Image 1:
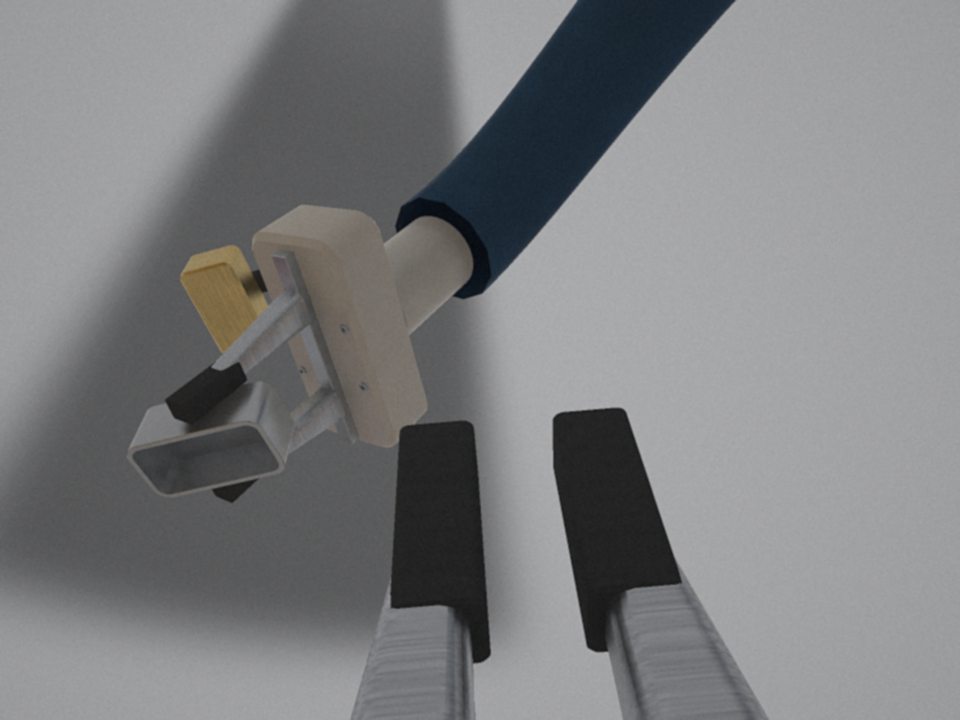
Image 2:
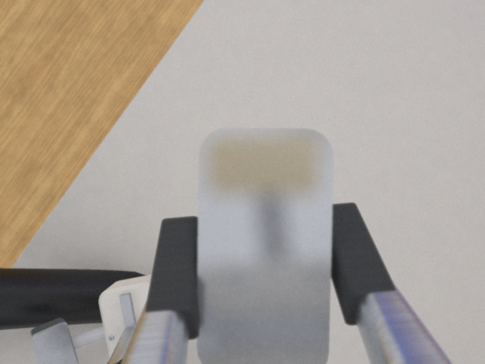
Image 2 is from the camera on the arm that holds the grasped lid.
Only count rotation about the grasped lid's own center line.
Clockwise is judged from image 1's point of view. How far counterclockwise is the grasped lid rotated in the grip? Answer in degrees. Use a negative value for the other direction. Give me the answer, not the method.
6
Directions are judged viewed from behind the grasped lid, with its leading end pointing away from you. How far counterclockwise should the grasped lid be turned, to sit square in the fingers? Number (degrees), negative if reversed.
6
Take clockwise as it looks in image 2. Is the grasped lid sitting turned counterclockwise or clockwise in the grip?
Clockwise
